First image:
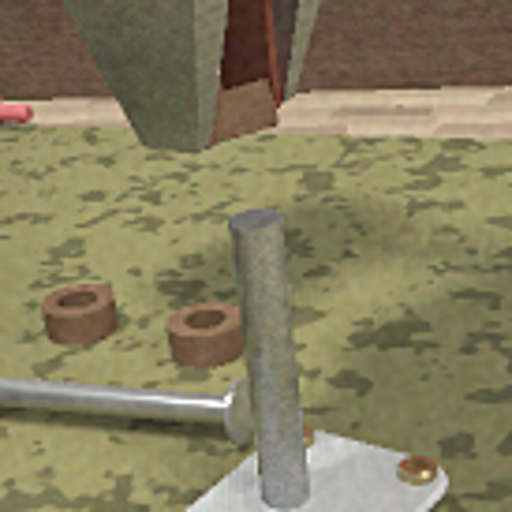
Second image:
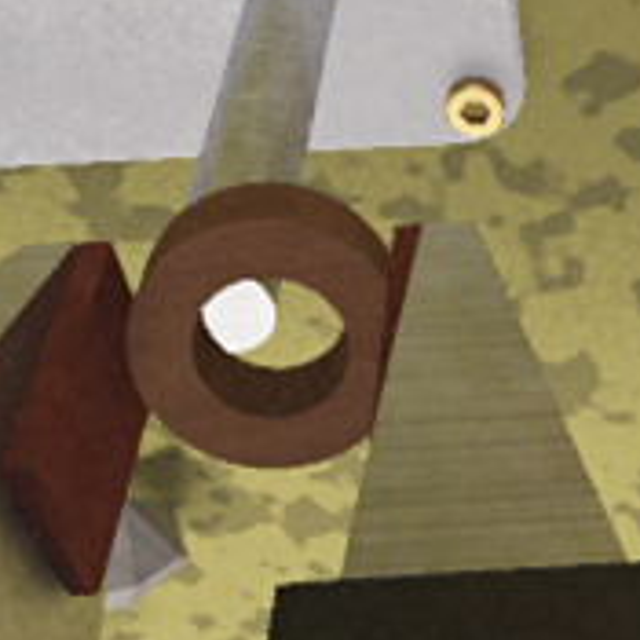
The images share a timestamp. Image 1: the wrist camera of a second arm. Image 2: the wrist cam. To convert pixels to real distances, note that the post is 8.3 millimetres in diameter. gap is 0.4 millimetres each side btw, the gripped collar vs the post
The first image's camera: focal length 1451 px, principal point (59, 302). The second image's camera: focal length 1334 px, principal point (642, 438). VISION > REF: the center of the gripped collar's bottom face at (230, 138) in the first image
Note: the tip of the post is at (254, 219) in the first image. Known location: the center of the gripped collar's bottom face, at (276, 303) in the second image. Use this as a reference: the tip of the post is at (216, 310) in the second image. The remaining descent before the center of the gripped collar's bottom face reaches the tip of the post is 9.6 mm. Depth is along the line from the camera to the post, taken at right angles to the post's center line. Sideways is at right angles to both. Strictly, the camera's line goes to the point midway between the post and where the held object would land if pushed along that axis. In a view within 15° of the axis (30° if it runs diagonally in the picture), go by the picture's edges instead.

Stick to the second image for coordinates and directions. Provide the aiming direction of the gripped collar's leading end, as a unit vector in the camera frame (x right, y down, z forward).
[-0.20, -0.47, 0.86]

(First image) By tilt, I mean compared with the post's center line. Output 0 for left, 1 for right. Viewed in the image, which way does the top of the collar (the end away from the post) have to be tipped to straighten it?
1

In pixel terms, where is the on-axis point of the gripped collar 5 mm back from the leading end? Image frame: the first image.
(222, 108)

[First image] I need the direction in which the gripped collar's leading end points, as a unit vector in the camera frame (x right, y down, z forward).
[0.28, 0.96, 0.09]

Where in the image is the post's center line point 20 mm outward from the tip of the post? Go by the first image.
(240, 96)

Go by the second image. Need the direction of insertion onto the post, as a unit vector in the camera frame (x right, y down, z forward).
[-0.06, -0.73, 0.68]

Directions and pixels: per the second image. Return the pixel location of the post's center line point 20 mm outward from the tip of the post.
(165, 519)

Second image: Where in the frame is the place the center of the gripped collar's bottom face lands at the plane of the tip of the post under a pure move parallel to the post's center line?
(294, 211)

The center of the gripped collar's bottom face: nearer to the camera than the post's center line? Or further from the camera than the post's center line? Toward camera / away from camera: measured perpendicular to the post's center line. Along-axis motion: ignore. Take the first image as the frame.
further

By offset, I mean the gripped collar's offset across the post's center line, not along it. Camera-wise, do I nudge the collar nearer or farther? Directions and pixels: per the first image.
nearer

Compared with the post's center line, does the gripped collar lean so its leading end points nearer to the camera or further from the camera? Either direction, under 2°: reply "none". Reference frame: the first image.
nearer

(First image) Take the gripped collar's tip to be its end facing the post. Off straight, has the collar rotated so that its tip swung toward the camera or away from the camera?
Toward the camera

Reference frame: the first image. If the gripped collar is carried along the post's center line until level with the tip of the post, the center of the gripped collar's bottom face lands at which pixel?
(237, 194)

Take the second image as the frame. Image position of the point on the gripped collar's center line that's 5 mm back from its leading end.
(273, 334)
